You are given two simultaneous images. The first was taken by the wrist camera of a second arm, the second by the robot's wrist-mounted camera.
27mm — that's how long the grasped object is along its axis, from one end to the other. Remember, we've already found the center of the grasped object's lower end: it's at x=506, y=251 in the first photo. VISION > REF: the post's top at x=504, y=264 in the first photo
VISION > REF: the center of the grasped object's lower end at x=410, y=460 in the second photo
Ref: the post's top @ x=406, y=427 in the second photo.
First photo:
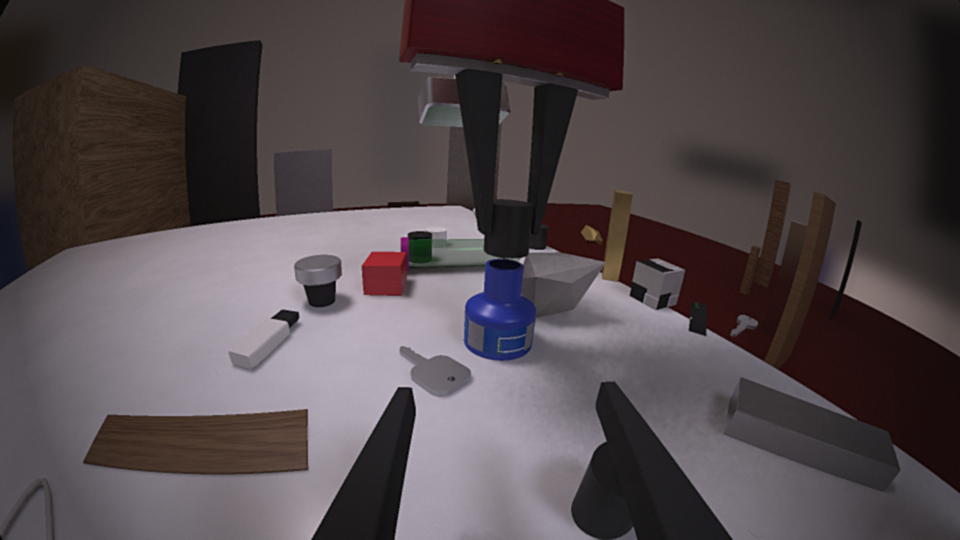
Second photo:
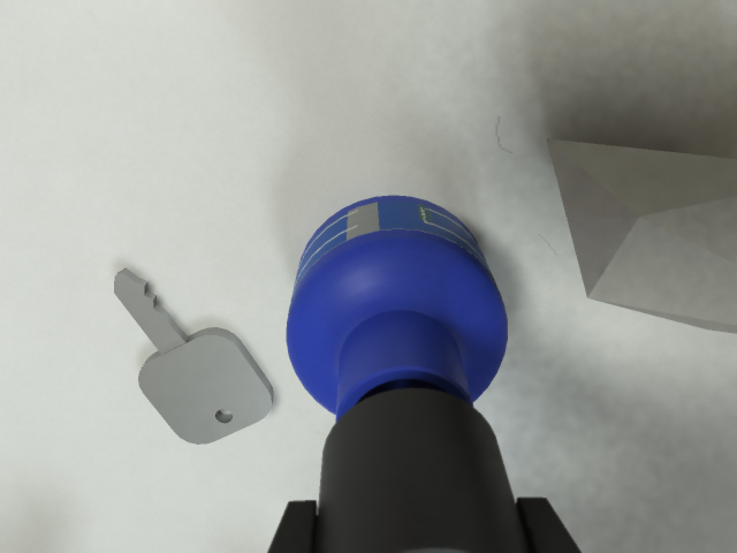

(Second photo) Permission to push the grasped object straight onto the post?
Yes. It's lined up and straight, so push it straight on.
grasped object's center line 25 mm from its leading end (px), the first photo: x=509, y=206
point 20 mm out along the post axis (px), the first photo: x=507, y=229
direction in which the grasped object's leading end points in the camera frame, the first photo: [-0.06, 0.93, 0.35]
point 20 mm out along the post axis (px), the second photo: x=416, y=529
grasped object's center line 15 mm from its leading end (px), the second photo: x=418, y=544
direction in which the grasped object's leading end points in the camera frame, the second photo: [-0.01, -0.42, 0.91]
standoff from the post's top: 7.2 mm
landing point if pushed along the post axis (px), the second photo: x=407, y=428
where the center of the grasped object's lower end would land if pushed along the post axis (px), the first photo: x=505, y=264
